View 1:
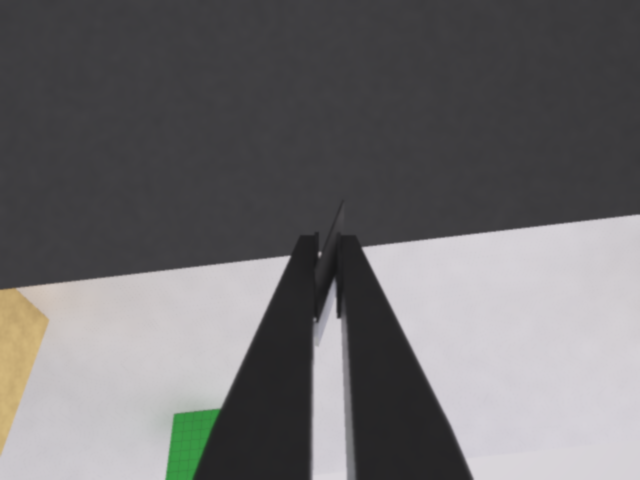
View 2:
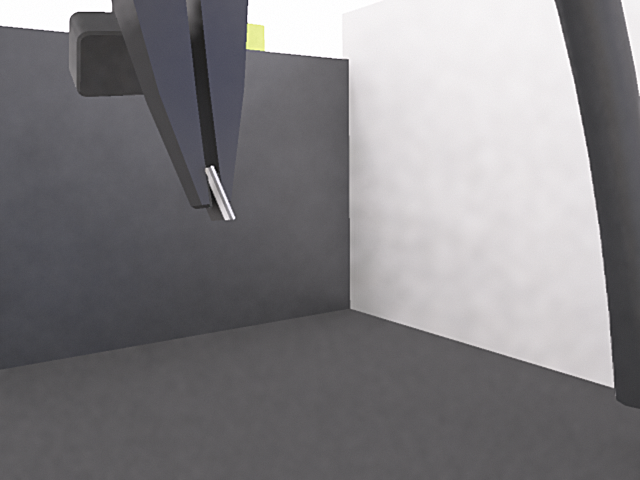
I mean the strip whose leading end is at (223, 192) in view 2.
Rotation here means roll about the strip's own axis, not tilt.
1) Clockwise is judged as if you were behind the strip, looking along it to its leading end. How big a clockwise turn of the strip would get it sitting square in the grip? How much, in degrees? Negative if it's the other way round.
-15.8
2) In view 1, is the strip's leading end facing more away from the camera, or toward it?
away
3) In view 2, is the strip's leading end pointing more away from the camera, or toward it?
toward
